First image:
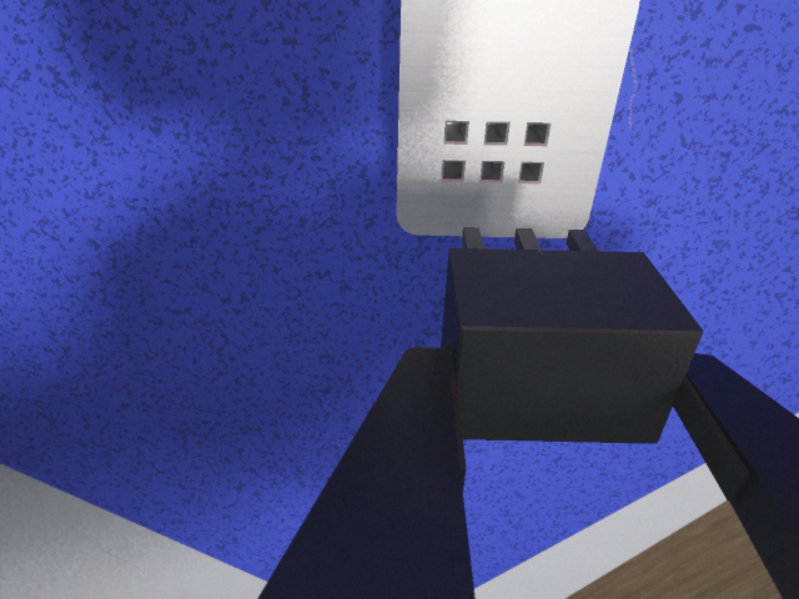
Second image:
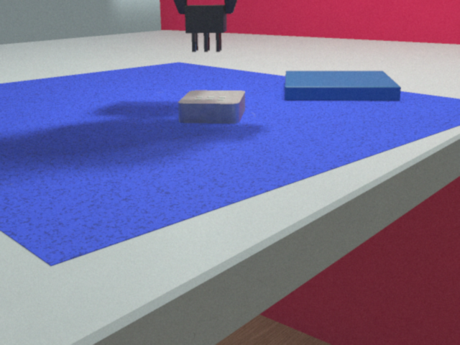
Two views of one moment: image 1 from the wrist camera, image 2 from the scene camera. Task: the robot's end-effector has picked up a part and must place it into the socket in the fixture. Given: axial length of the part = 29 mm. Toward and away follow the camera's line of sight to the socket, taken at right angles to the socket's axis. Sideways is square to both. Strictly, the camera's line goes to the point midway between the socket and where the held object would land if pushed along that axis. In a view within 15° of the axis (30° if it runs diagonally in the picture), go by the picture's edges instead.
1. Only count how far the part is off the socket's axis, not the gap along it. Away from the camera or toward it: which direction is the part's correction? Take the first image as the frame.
Toward the camera.
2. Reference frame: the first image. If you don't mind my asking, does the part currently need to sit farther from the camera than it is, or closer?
closer
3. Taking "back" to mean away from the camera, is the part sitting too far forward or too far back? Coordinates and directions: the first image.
too far back
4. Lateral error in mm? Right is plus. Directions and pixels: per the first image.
-3 mm
